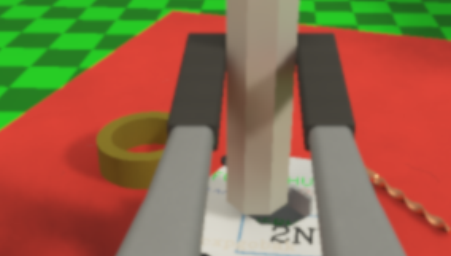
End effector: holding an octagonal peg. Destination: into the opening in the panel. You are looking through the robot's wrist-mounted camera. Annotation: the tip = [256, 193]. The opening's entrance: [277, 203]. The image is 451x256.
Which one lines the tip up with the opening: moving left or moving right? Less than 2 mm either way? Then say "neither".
Right

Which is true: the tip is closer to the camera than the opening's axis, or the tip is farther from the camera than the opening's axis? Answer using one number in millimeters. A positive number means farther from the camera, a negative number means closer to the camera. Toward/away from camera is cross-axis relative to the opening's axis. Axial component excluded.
-1

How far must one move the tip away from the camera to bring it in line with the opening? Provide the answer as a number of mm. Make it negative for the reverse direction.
1

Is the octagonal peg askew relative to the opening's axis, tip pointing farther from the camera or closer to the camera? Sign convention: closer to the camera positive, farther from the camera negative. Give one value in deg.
-6

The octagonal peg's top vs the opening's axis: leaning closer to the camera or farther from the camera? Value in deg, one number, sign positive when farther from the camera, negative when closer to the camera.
-6

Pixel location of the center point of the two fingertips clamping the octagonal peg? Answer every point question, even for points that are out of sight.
[261, 44]

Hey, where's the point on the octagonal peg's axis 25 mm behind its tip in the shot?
[259, 117]

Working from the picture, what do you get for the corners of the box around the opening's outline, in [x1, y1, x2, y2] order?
[243, 184, 310, 224]

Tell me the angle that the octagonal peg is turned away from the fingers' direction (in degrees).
91

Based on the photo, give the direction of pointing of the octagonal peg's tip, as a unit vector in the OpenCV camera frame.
[-0.03, 0.88, 0.47]

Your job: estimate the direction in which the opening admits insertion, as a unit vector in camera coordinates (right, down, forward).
[-0.01, 0.93, 0.38]

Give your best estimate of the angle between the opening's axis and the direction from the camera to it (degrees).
54

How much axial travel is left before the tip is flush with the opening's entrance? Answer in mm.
4 mm

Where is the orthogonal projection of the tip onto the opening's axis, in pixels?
[277, 191]

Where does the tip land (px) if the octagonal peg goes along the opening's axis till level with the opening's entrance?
[256, 205]

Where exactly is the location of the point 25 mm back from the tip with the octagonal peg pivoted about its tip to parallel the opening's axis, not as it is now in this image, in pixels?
[257, 111]

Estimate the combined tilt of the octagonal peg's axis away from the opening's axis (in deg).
6
